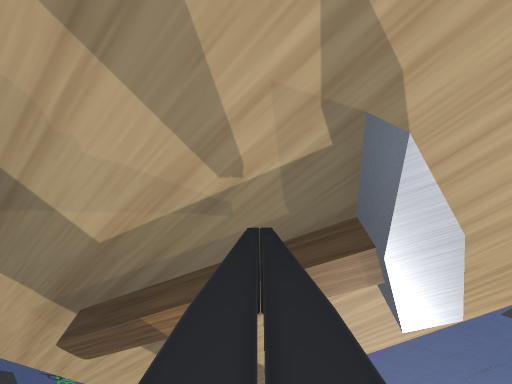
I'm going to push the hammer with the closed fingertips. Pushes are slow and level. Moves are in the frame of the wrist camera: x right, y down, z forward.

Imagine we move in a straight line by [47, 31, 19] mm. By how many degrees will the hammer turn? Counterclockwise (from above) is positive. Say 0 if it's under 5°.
39

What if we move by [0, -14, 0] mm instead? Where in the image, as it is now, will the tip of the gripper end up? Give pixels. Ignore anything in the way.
[259, 201]

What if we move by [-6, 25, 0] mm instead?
[244, 294]

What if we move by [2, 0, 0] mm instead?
[263, 233]

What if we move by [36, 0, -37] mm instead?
[408, 262]

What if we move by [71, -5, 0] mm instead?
[429, 220]
